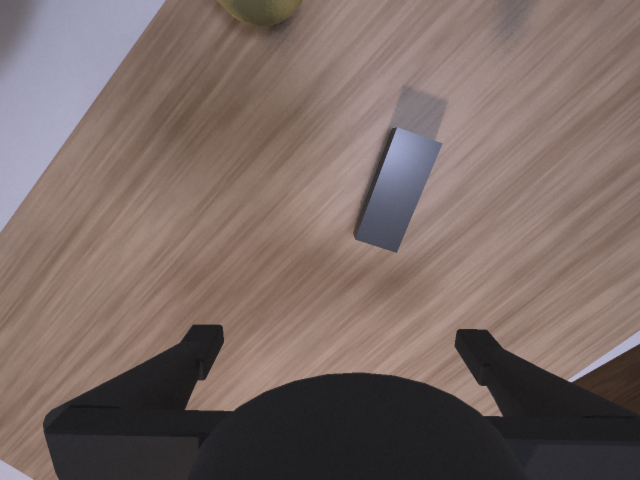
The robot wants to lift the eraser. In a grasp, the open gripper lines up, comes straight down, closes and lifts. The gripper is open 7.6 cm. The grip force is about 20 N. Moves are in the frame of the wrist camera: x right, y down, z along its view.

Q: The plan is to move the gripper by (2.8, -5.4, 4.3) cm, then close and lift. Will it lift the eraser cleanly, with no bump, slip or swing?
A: Yes.
